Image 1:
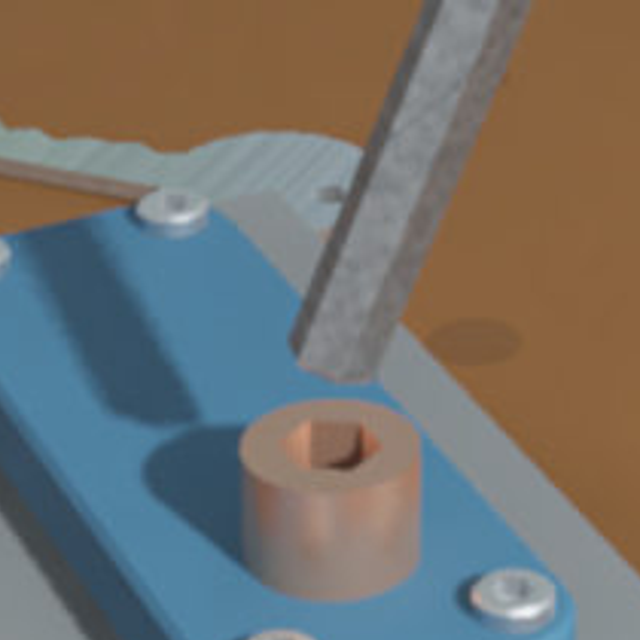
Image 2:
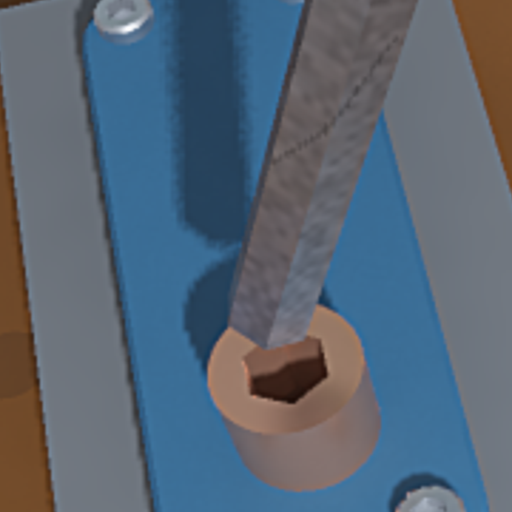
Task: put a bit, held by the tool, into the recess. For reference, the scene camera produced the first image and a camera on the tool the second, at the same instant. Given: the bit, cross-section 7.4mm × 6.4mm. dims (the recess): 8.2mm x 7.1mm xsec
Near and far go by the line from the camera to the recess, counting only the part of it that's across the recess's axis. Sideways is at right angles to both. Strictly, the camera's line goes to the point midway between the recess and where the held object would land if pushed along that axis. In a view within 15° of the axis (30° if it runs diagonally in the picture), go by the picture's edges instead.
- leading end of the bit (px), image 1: (328, 366)
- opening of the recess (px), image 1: (330, 445)
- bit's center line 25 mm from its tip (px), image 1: (453, 61)
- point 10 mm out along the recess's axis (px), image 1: (328, 331)
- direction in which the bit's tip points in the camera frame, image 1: [-0.32, 0.81, 0.49]
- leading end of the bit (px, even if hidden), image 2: (266, 319)
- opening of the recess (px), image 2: (285, 366)
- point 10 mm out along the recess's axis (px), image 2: (259, 296)
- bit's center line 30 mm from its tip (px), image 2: (351, 29)
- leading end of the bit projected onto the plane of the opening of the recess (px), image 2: (284, 367)
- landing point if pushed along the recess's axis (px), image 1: (329, 445)
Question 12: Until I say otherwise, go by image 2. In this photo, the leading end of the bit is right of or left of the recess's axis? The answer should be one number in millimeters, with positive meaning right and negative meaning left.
0
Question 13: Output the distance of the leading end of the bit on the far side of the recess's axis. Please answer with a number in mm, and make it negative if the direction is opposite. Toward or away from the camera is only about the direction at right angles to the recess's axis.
0
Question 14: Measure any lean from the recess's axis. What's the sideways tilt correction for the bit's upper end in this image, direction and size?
Left, 24°
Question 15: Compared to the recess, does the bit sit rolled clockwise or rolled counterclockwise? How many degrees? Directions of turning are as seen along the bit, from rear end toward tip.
clockwise, 12 deg
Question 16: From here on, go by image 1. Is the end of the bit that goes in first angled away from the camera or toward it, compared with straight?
toward
